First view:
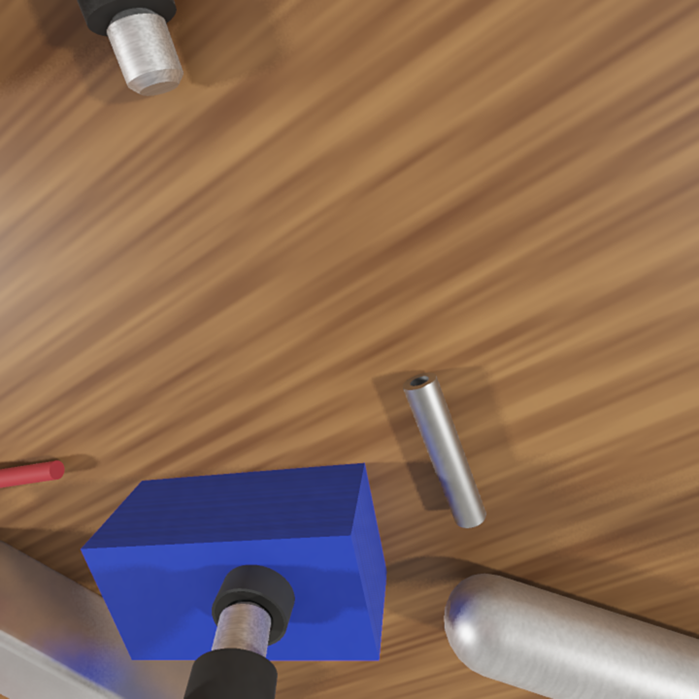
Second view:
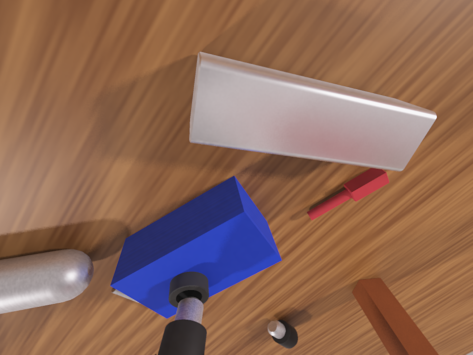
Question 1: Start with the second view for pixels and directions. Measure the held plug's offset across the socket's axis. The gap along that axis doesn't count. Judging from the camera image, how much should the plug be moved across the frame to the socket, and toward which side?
1.3 mm toward the left
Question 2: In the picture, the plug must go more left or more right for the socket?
More left
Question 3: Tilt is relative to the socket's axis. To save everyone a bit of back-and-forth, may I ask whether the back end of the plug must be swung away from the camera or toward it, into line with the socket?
Away
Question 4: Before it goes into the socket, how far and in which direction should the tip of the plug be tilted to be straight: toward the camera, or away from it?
3° toward the camera
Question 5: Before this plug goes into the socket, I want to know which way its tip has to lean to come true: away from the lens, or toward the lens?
Toward the lens
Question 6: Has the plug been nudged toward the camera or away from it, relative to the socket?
Away from it
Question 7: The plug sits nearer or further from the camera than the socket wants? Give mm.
Further, 2.7 mm.
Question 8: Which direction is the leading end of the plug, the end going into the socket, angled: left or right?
right
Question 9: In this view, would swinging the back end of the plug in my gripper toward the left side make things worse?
Yes
